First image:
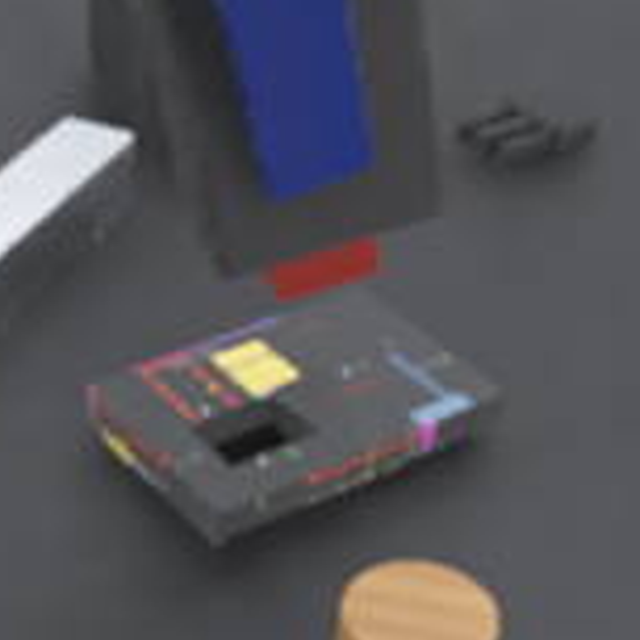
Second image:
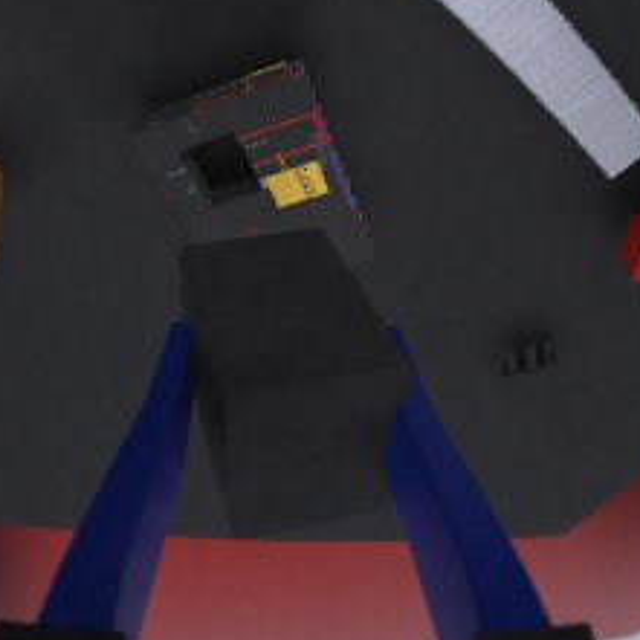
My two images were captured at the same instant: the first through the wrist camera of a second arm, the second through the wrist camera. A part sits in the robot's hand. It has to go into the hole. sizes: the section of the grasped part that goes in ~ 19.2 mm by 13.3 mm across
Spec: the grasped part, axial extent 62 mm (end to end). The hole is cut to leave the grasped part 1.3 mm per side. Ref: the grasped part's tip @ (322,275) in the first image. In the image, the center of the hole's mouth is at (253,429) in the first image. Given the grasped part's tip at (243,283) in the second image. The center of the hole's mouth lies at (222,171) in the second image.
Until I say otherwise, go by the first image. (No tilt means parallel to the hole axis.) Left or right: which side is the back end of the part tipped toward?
Left
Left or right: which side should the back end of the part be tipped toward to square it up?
Right
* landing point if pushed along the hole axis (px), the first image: (306,410)
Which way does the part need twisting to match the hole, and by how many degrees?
Counterclockwise, 22°
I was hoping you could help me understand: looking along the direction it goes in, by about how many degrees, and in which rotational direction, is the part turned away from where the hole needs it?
22° clockwise
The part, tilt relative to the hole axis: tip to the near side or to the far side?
near side
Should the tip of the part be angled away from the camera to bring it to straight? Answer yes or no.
yes
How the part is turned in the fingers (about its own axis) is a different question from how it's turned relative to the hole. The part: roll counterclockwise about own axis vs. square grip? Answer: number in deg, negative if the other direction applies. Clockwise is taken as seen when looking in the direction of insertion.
+2
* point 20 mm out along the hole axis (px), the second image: (224,219)
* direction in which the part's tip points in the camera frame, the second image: [-0.25, -0.59, 0.77]
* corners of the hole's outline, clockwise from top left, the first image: (186,426), (273,392), (320,431), (231,468)
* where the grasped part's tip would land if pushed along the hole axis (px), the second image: (236,203)
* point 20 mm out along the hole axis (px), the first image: (260,344)
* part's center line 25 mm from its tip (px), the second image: (268,343)
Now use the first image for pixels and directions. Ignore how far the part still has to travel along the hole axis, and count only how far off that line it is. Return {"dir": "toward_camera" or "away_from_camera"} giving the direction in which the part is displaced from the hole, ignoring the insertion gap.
{"dir": "away_from_camera"}
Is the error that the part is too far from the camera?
Yes
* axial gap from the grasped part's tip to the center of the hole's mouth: 31 mm
